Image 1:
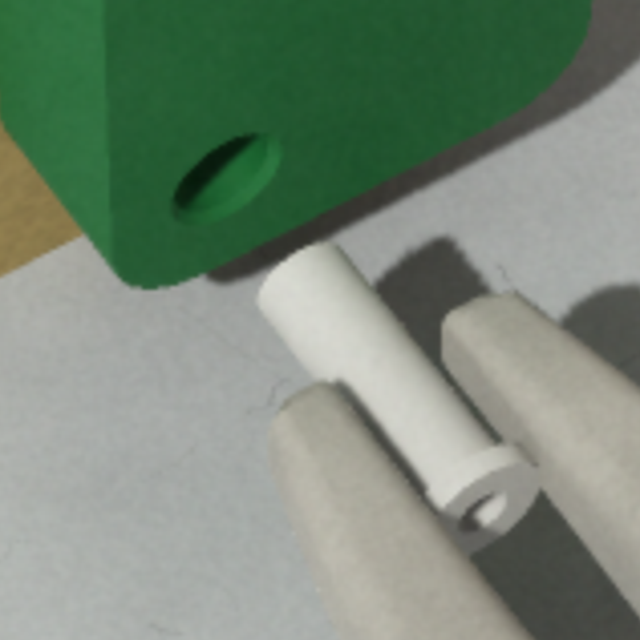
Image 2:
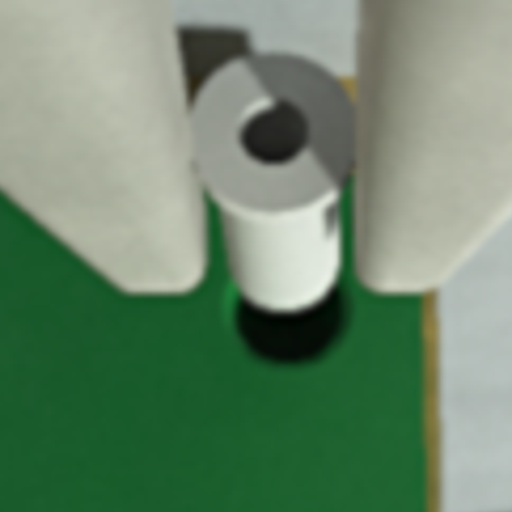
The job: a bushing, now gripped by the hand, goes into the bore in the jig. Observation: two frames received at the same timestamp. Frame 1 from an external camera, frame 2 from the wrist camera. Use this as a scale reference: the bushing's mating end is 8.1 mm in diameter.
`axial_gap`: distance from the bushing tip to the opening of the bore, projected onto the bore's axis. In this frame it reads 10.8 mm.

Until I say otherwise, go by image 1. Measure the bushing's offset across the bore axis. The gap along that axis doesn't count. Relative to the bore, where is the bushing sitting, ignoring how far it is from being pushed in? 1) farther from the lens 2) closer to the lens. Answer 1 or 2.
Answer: 1

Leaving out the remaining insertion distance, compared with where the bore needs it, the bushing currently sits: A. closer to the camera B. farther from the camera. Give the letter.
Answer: B

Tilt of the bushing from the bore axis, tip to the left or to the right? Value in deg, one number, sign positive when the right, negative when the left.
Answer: 0
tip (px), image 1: [300, 278]
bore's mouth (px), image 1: [226, 179]
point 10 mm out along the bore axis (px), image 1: [294, 266]
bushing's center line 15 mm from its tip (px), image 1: [405, 412]
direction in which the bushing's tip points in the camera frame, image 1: [-0.58, -0.70, 0.41]
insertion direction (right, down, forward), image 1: [-0.58, -0.70, 0.41]
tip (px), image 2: [283, 257]
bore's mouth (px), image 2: [287, 308]
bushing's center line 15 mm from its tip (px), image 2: [278, 189]
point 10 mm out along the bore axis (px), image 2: [284, 269]
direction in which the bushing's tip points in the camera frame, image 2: [-0.02, 0.24, 0.97]
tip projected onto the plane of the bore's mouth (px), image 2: [286, 299]
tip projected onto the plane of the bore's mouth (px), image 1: [227, 184]
